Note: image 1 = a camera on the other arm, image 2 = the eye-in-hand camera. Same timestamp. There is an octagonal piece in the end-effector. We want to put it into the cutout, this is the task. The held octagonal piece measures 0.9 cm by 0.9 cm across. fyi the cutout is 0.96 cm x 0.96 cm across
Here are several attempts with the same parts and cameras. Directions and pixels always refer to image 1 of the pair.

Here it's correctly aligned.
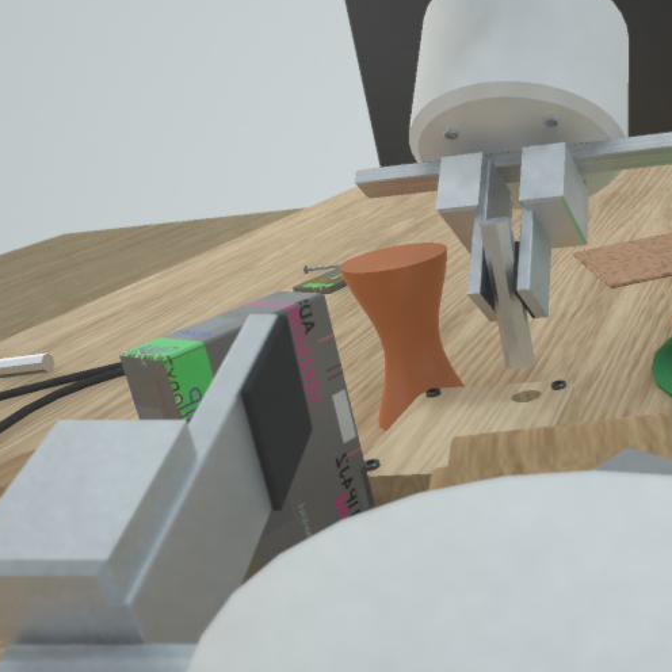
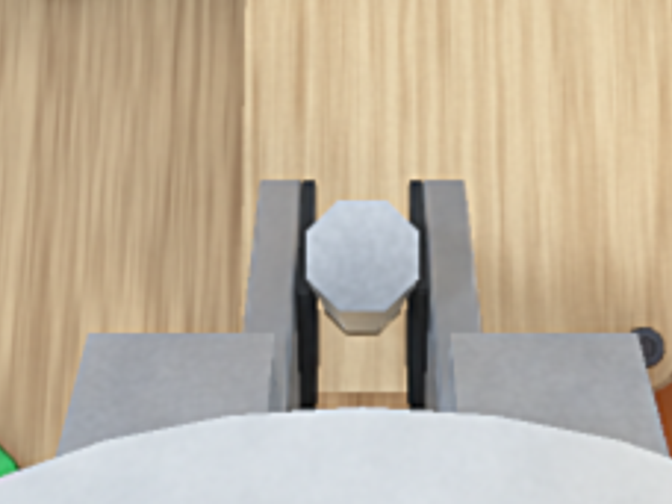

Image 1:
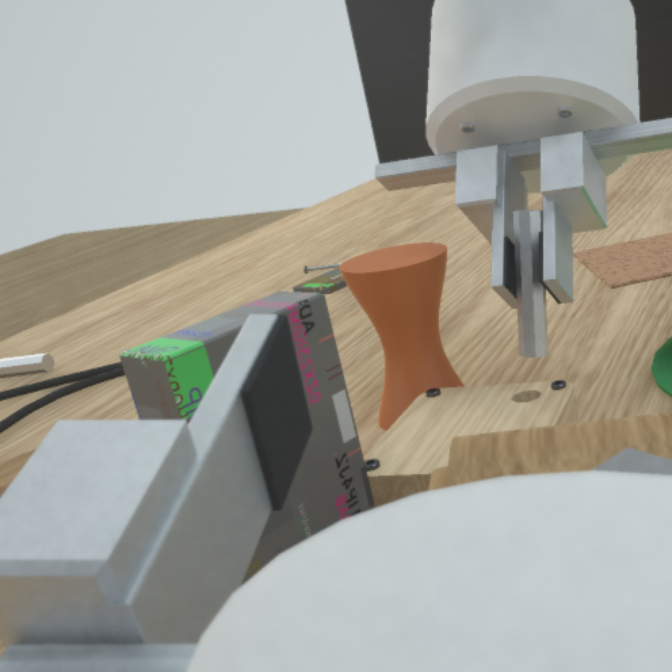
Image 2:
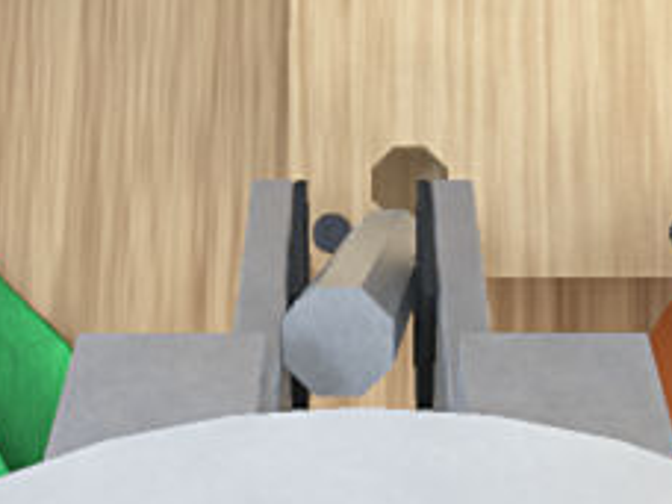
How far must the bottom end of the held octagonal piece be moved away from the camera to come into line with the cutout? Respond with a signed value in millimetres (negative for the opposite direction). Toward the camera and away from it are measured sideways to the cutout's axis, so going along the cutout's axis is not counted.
-7.0
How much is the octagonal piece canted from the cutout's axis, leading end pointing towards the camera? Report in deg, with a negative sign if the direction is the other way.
9
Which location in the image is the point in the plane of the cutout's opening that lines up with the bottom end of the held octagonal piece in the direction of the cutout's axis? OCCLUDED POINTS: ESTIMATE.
(539, 385)

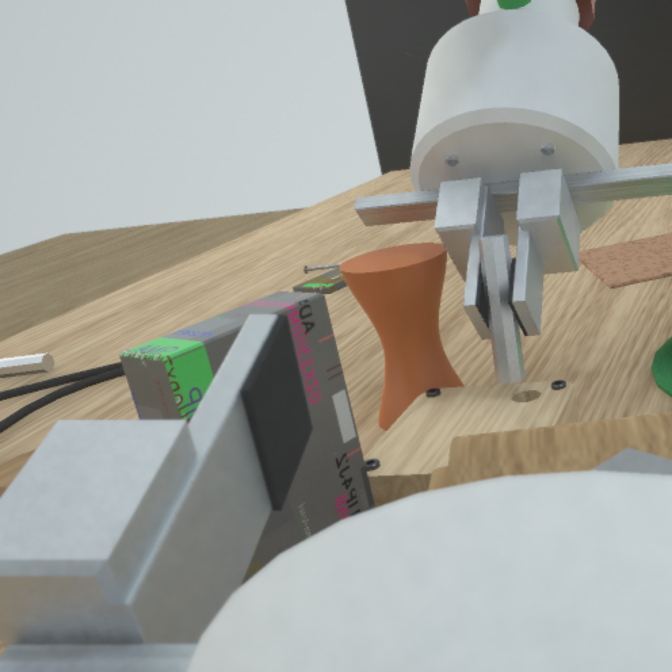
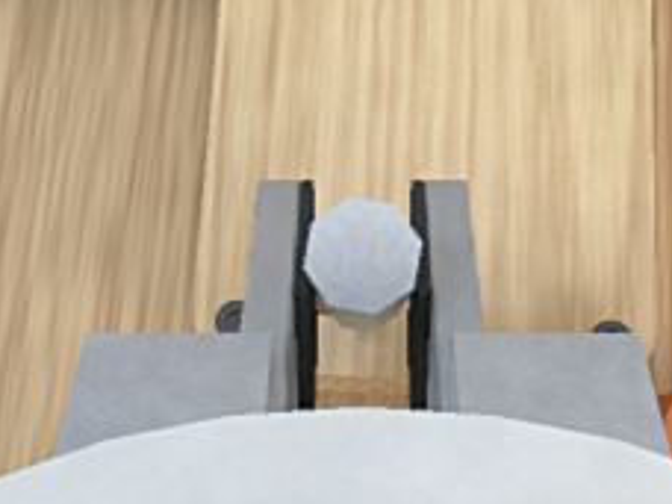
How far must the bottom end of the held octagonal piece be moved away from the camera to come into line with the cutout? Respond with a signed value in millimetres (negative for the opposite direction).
-4.1
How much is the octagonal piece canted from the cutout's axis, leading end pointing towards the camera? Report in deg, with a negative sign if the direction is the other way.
7
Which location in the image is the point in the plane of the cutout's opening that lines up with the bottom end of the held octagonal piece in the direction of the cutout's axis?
(513, 393)

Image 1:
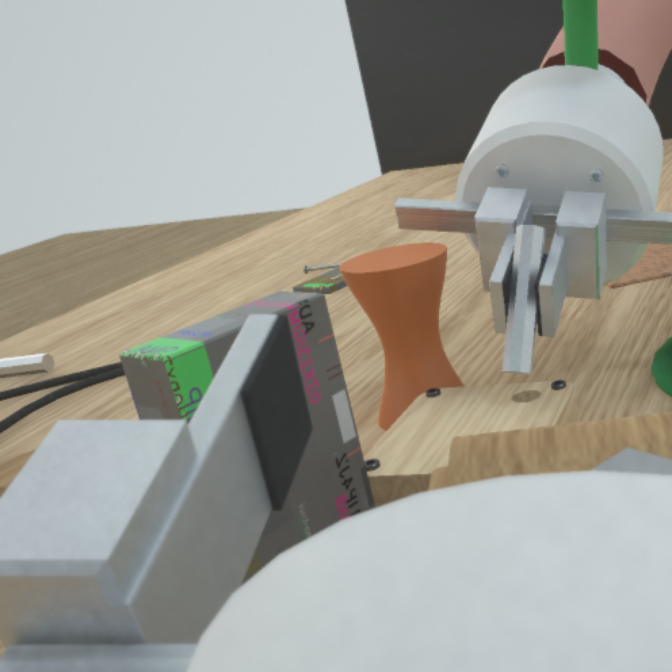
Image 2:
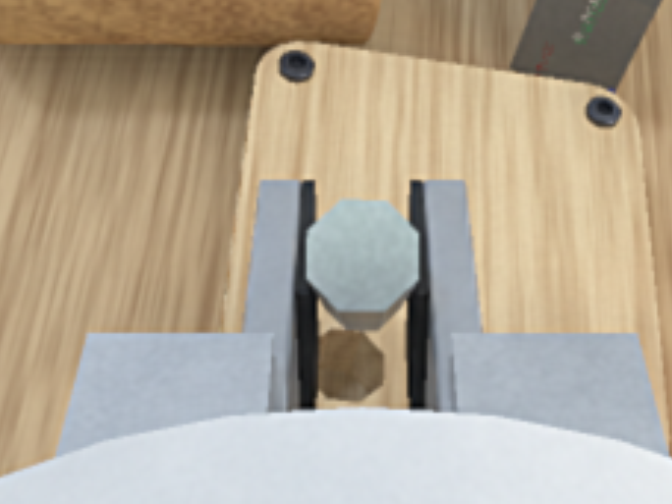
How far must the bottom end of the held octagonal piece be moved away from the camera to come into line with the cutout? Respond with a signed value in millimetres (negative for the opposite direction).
4.0
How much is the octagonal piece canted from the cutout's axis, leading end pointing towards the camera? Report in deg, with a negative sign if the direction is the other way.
25
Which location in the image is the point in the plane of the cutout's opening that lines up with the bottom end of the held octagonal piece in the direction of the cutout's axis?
(522, 401)

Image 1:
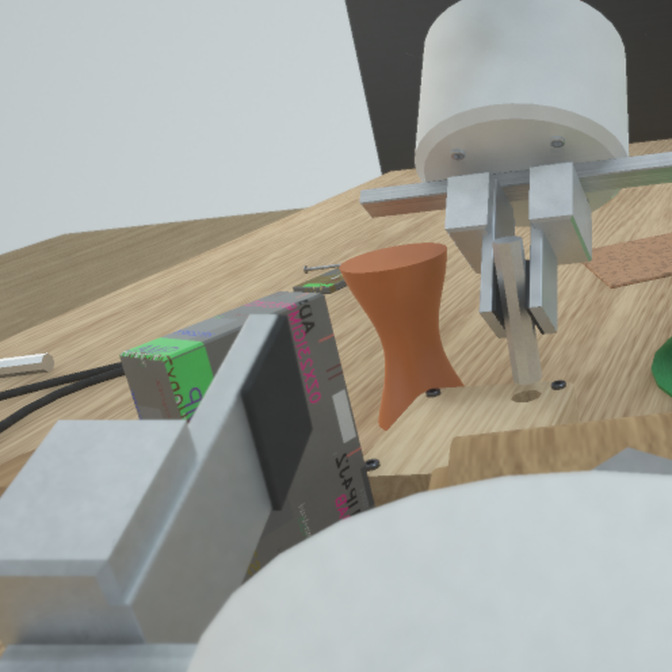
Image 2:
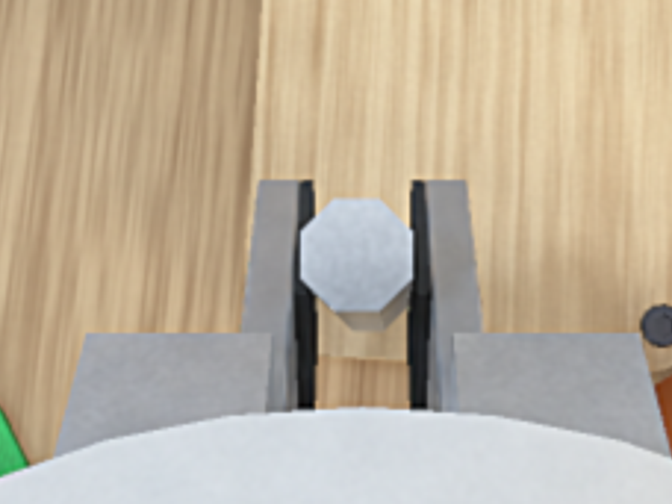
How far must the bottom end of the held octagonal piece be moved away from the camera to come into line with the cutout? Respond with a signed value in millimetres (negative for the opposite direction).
-3.9
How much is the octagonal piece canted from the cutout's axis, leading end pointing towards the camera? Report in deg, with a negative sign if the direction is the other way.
0
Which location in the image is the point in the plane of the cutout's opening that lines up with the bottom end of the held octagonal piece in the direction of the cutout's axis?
(530, 391)

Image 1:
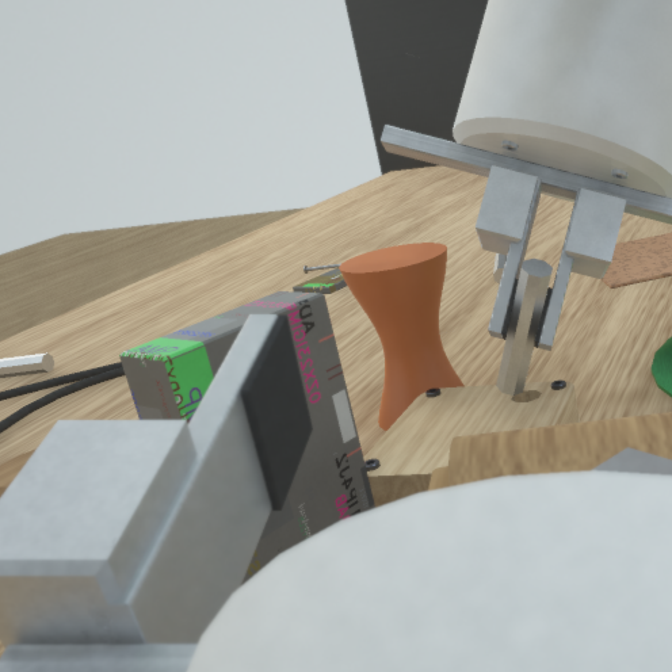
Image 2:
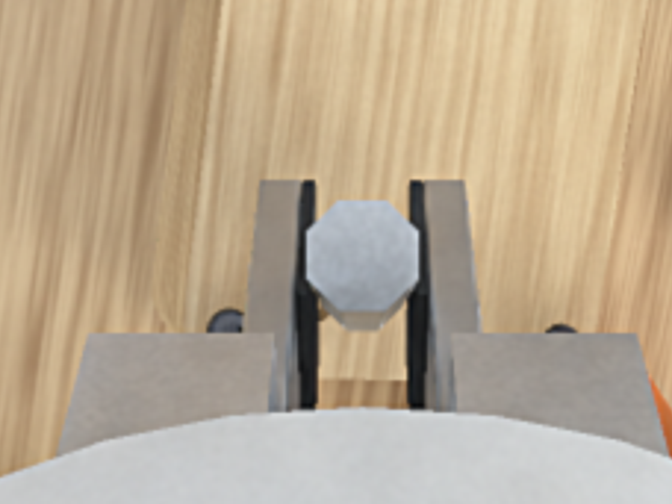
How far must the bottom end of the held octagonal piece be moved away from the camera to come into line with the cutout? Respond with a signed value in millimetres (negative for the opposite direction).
-1.6
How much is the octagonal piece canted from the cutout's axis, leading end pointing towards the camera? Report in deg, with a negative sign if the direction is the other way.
-23
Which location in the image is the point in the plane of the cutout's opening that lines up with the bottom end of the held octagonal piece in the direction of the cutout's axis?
(512, 397)
